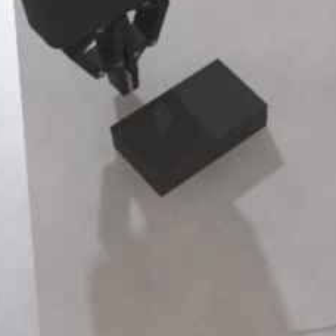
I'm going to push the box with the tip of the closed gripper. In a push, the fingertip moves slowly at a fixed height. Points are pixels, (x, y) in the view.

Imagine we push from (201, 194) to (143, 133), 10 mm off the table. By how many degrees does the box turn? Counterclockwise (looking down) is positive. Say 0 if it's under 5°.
-45
